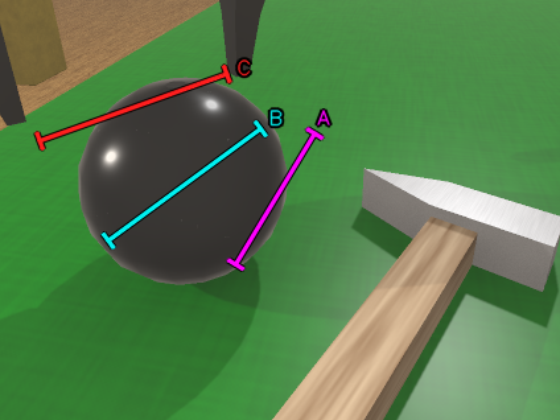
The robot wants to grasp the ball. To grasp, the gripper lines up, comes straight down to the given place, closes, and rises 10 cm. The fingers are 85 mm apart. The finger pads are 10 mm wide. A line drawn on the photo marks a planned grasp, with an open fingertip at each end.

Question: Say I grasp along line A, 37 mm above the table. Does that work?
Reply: No
